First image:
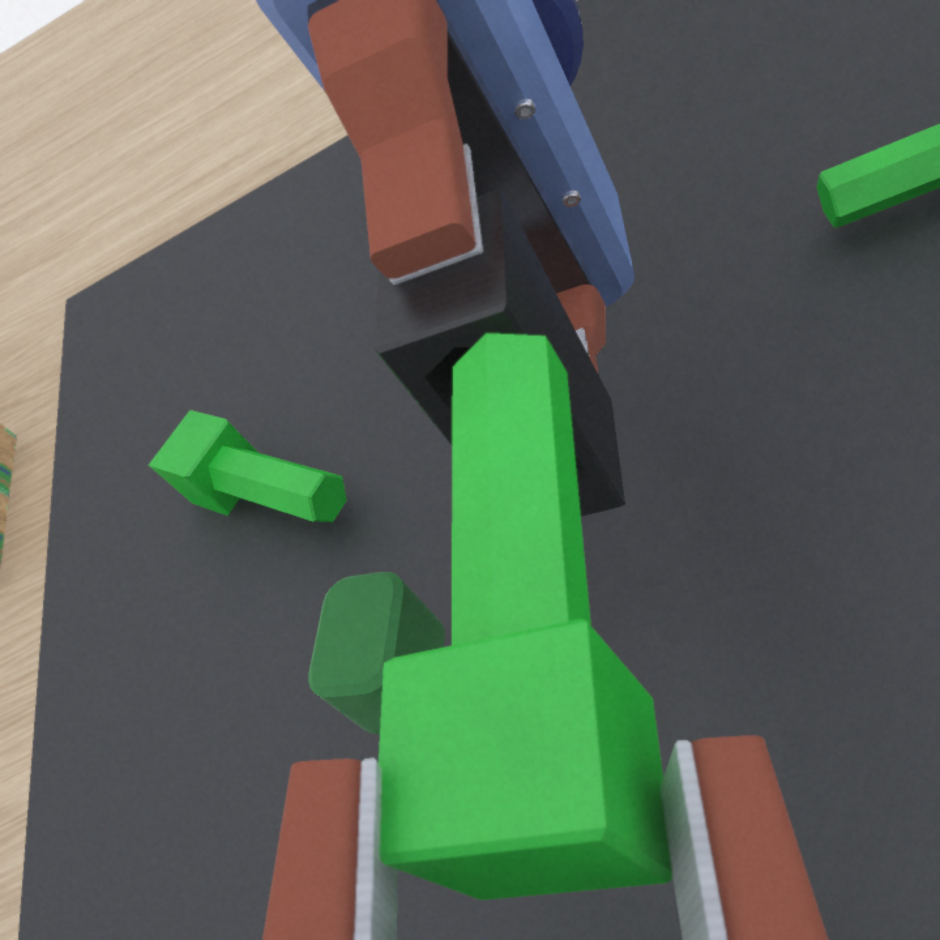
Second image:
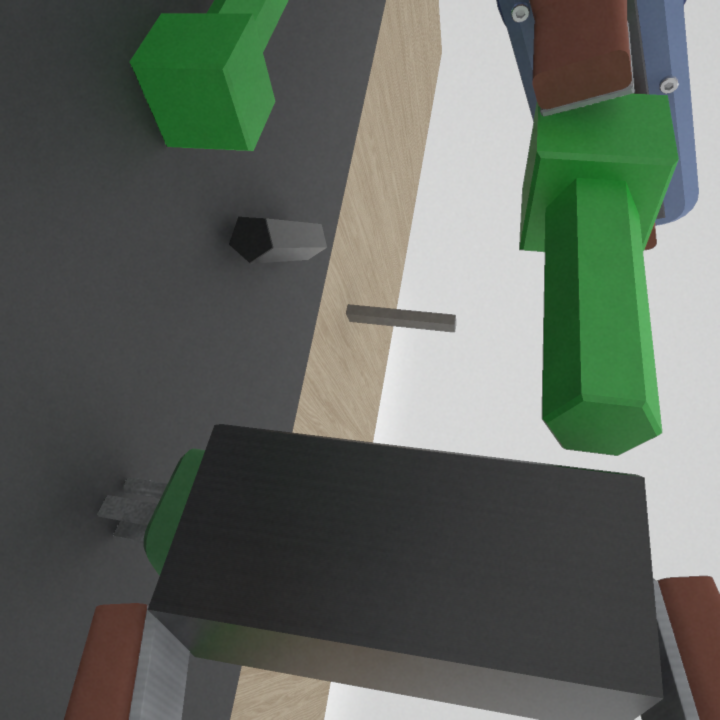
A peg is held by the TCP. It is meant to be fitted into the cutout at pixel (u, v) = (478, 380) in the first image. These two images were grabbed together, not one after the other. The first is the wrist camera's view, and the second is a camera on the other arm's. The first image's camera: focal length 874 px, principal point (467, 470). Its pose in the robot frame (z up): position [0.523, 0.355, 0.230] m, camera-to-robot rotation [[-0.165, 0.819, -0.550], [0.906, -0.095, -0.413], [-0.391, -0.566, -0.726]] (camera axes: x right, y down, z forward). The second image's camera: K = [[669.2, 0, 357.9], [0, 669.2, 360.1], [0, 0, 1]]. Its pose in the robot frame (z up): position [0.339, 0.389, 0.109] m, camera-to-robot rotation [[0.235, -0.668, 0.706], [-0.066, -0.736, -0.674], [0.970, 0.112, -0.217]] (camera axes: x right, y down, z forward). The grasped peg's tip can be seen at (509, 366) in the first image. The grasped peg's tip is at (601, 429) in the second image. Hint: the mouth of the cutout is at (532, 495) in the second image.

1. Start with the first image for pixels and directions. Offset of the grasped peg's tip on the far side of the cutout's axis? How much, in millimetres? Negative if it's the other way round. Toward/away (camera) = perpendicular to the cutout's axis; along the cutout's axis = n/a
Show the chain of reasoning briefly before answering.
The first image: tip at (509, 366), cutout at (478, 380)
The second image: tip at (601, 429), cutout at (532, 495)
Let g be the gap along the axis, d the offset away from the first image's camera, and s the offset to the right in the first image
s ≈ 6.0 mm
In the first image it looks -2.4 mm out along the axis: 0.75 g + 0.66 d - 0.02 s = -2.4
In the second image it looks 11.2 mm across the axis (right is positive): -0.96 d - 0.27 s = 11.2
Solving: g = 8.7 mm, d = -13.4 mm
Answer: -13.4

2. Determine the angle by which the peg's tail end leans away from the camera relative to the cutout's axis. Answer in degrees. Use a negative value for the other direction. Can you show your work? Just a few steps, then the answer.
Tip at (509, 366)
50 mm back along its center line: (521, 625)
If it were straight, that would be at (521, 625)
The difference has a component of 0.0 px farther from the camera
At about 3.01 px/mm, that's 0.0 / 3.01 = 0.0 mm
Its tail end leans asin(0.0 / 50) = 0° that way
Answer: 0
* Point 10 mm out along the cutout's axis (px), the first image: (478, 420)
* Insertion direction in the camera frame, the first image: [-0.01, -0.82, 0.58]
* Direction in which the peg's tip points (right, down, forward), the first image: [-0.01, -0.82, 0.58]
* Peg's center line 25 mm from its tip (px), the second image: (596, 320)
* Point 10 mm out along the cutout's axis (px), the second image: (533, 447)
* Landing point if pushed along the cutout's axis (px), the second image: (603, 474)
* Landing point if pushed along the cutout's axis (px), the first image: (508, 331)

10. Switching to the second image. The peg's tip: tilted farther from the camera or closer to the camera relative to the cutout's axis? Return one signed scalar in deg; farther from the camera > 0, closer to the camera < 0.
0
